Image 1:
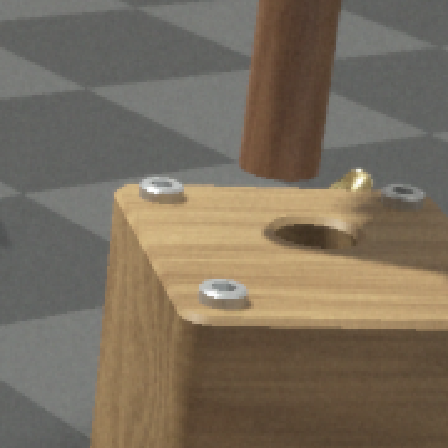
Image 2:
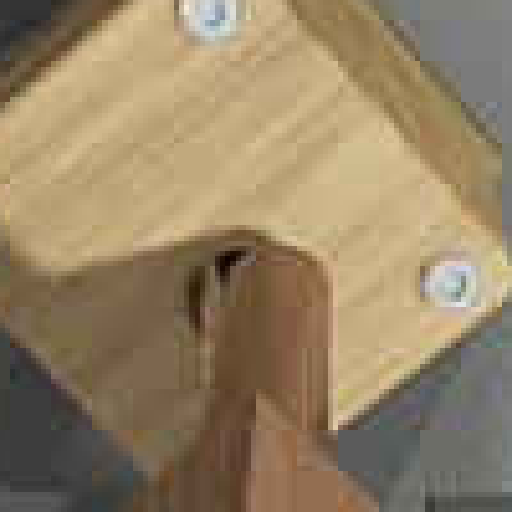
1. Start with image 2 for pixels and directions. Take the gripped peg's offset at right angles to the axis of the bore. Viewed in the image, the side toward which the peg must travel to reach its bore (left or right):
Left
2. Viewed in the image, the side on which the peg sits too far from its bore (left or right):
Right
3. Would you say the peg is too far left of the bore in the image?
No
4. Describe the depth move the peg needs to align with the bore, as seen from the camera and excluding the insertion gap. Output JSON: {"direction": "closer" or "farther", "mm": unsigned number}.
{"direction": "farther", "mm": 5}
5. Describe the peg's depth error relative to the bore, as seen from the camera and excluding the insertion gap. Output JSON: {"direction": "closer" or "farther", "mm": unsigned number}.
{"direction": "closer", "mm": 5}
